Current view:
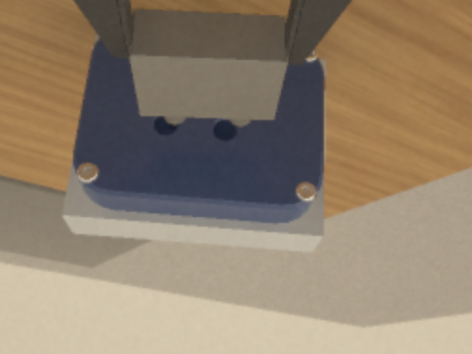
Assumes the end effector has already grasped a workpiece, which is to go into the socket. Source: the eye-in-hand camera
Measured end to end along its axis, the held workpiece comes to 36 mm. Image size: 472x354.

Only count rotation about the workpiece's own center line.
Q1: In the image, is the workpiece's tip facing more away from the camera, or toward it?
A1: away
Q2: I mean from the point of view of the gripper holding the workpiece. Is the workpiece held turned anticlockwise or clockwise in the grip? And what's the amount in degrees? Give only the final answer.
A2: 0°
